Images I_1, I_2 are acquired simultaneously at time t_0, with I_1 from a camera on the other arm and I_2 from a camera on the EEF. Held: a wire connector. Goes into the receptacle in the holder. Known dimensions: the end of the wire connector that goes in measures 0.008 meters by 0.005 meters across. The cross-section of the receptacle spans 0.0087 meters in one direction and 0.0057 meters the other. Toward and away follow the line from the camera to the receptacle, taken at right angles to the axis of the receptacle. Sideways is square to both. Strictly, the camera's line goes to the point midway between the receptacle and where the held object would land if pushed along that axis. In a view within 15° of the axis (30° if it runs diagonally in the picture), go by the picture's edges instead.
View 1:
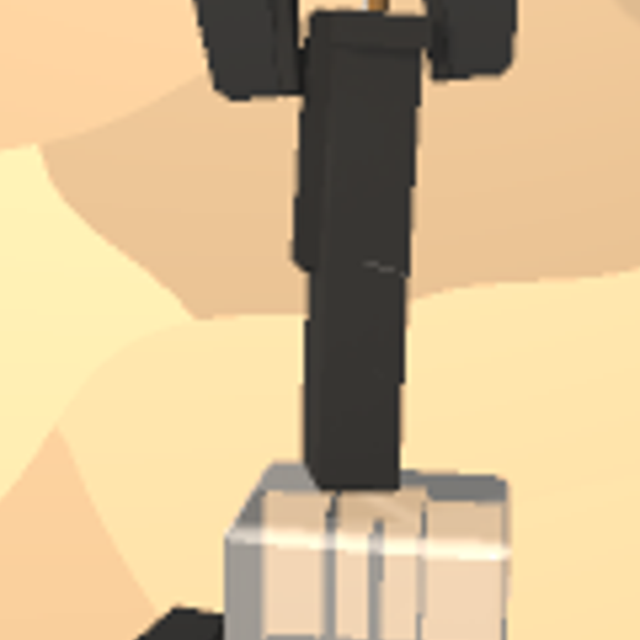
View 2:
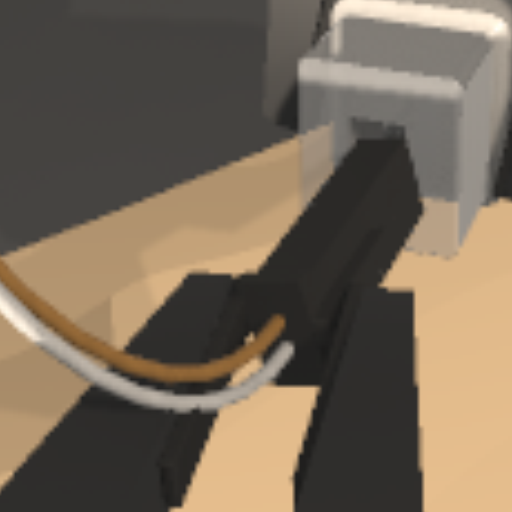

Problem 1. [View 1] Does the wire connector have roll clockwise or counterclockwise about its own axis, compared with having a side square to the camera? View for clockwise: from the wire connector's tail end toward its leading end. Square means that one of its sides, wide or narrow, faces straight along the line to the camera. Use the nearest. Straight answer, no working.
Counterclockwise
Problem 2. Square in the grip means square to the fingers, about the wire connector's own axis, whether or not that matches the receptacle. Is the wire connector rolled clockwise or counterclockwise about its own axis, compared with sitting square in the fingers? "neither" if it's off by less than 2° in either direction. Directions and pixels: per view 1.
Counterclockwise
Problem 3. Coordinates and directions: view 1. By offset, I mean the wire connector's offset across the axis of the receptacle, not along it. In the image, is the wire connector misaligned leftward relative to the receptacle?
Yes
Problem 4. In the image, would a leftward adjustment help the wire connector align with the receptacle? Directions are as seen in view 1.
No
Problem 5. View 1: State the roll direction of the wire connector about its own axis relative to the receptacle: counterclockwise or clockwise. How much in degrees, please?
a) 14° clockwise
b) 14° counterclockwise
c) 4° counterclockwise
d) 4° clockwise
b
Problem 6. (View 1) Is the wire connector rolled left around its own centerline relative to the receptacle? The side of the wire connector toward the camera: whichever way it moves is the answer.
No
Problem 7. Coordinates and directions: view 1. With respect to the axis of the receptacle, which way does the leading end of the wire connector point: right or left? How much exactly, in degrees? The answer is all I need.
0°
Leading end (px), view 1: [348, 477]
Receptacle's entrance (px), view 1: [377, 502]
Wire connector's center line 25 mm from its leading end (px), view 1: [369, 72]
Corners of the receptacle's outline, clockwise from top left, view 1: [338, 482], [427, 489], [420, 524], [324, 517]
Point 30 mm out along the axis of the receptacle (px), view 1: [404, 14]
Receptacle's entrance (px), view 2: [377, 161]
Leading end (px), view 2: [391, 174]
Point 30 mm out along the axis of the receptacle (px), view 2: [259, 327]
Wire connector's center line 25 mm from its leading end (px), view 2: [299, 311]
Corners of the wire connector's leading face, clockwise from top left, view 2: [357, 138], [406, 135], [425, 210], [377, 213]
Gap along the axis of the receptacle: 1.4 mm
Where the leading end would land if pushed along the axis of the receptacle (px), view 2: [396, 168]
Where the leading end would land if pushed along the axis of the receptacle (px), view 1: [347, 498]
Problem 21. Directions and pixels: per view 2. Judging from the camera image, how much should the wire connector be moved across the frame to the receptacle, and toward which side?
1.9 mm toward the left
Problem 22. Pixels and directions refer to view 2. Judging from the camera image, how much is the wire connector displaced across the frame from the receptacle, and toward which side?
1.9 mm toward the right
